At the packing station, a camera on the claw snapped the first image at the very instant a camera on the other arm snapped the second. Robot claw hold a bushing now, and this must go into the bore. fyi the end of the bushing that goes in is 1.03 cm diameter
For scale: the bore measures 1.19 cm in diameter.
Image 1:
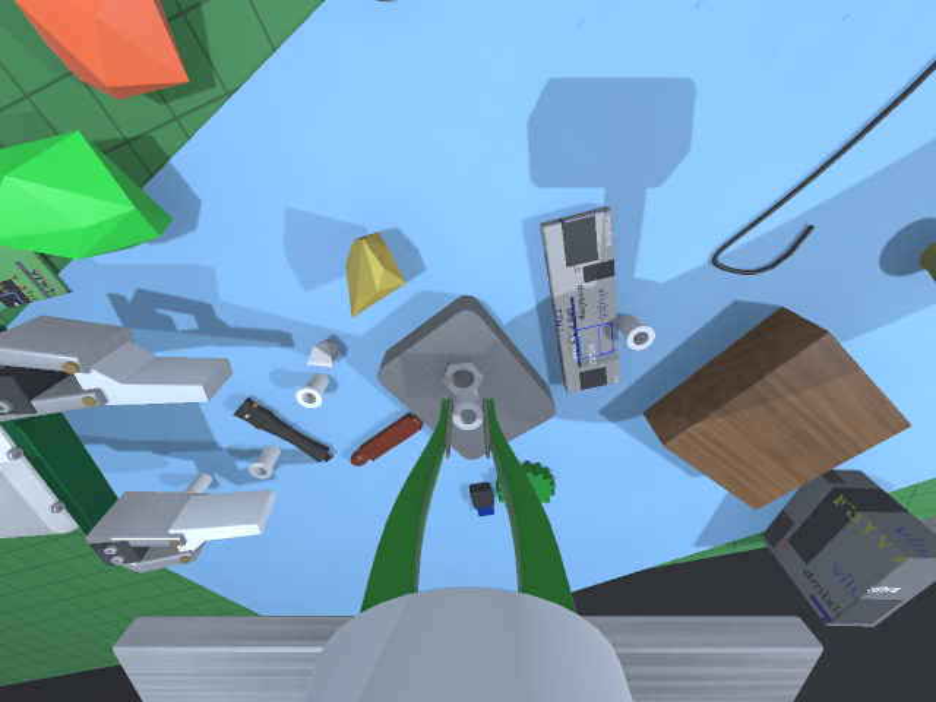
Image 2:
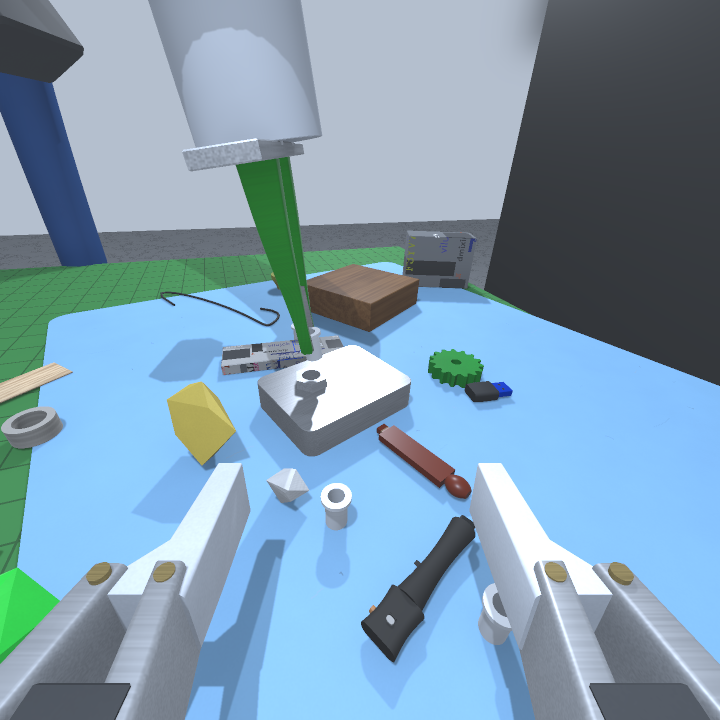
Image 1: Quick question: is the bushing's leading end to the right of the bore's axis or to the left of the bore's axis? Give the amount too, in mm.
right, 2.5 mm

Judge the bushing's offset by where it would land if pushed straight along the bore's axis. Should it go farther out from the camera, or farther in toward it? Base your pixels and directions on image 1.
Farther in toward the camera, 2.4 mm.

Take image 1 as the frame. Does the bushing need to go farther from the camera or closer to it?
Closer to the camera, by 2.4 mm.

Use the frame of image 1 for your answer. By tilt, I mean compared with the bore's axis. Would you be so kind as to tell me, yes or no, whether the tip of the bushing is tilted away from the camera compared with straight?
Yes
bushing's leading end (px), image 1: (467, 397)
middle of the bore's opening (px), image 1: (462, 378)
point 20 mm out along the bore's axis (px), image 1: (462, 403)
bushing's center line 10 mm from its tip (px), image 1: (467, 407)
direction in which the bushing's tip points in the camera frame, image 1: [0.00, -0.37, 0.93]
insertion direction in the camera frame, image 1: [-0.01, -0.51, 0.86]
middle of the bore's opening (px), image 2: (311, 374)
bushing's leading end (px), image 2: (314, 356)
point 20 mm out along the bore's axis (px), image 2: (309, 347)
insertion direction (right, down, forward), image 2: [-0.03, 0.86, 0.51]
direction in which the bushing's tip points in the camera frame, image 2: [0.13, 0.84, 0.52]
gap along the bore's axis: 11.9 mm
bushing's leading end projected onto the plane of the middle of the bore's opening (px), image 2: (315, 372)
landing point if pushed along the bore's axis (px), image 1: (467, 382)
